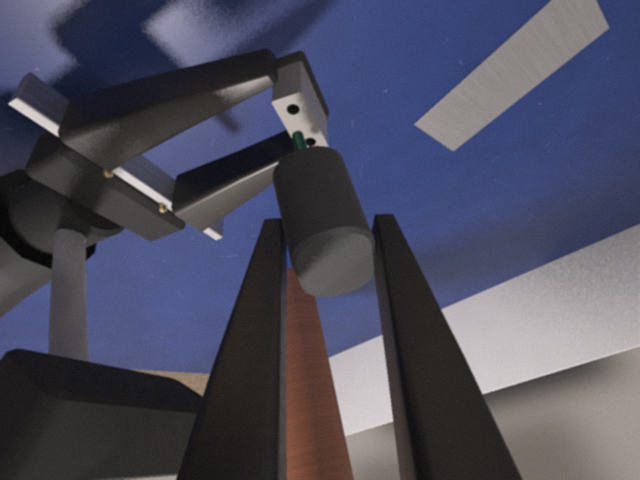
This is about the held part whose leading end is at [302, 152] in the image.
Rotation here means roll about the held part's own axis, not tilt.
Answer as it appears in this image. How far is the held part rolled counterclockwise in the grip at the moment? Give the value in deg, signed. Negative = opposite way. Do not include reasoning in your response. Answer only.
9
